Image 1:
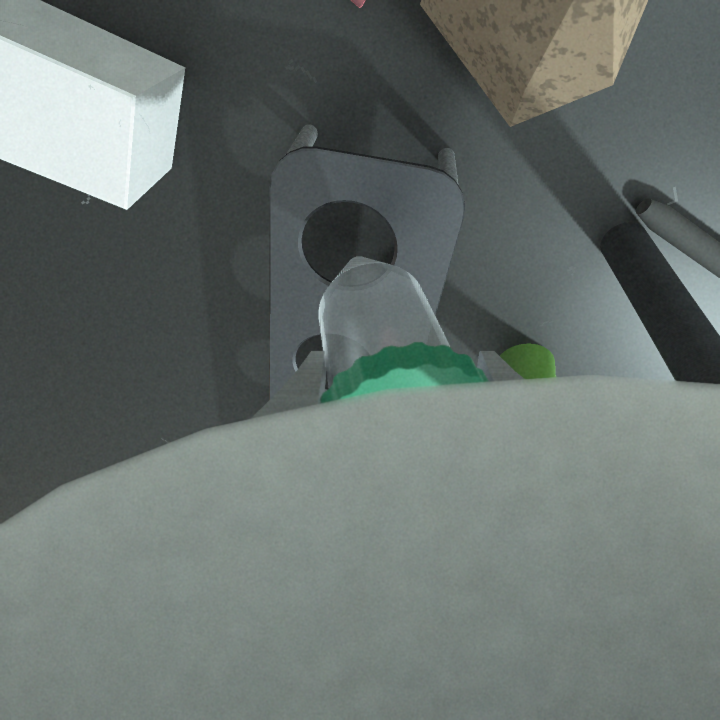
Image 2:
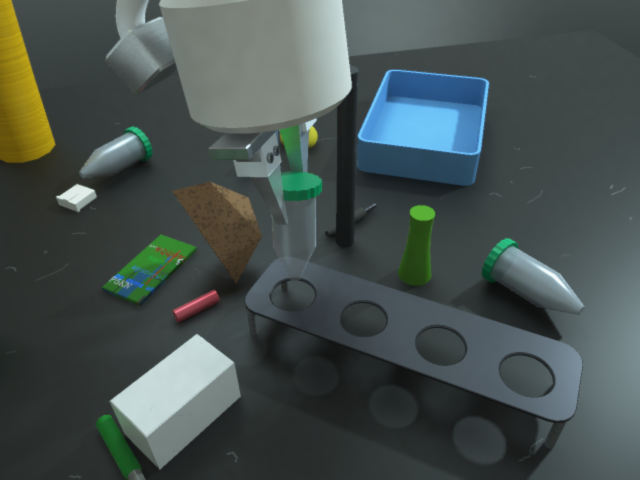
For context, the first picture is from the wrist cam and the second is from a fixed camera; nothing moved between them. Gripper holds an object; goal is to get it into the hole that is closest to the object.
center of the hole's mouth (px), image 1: (347, 248)
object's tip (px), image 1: (358, 267)
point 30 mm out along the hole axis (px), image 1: (332, 309)
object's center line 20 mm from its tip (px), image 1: (370, 305)
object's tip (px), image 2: (295, 278)
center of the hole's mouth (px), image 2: (293, 293)
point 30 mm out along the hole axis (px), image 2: (290, 257)
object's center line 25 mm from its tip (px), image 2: (294, 241)
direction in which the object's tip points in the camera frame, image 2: [0.00, 0.90, 0.44]
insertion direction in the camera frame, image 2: [0.02, 0.76, 0.65]
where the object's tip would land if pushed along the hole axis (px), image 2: (295, 289)
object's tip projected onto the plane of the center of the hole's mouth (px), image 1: (361, 250)

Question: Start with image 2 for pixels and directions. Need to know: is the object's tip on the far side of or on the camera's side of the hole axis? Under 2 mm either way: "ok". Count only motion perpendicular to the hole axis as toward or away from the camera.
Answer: far side

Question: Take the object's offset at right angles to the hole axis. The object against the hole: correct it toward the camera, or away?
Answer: toward the camera

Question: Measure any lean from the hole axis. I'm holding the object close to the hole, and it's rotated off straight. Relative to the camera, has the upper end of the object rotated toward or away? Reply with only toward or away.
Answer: away

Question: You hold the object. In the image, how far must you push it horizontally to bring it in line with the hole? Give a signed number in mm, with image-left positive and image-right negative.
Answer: +1.9 mm

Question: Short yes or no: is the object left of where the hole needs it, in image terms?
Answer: No

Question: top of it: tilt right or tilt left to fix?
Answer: left

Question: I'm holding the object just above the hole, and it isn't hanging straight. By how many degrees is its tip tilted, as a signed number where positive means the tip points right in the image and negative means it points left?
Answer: -2°
